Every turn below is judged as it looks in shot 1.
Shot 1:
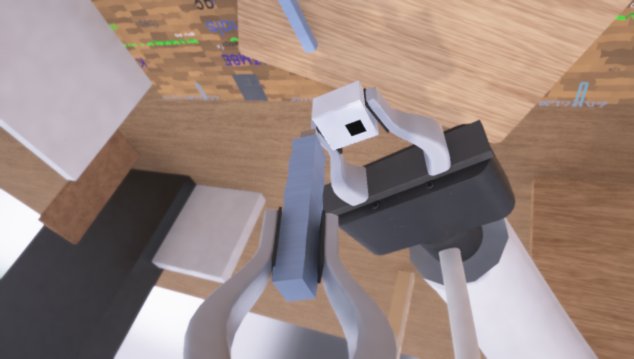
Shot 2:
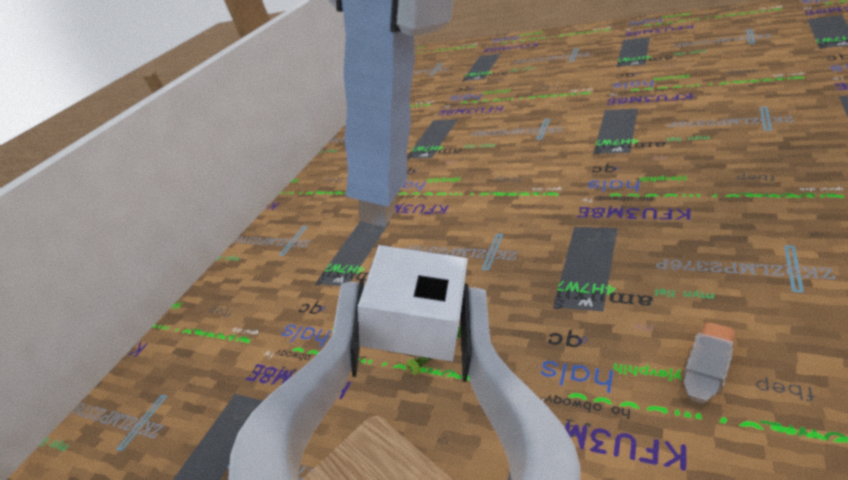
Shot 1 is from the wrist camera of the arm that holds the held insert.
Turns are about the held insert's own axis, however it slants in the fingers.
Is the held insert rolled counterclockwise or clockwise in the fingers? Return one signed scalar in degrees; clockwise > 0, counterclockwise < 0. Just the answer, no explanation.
-23
